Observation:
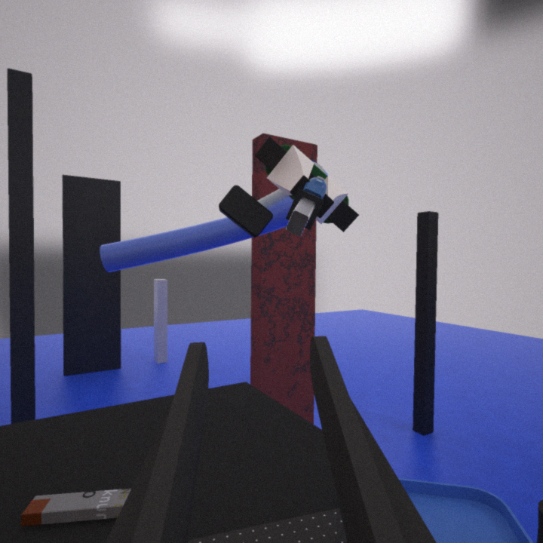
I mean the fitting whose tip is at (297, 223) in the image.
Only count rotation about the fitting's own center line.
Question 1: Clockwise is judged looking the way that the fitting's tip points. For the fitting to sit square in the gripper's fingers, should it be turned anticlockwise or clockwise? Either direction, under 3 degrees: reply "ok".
anticlockwise
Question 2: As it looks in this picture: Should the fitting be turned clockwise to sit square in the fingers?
yes
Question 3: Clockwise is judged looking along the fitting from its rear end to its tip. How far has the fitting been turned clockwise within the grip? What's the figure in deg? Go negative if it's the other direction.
16.5
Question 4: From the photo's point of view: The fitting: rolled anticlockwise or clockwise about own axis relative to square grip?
anticlockwise
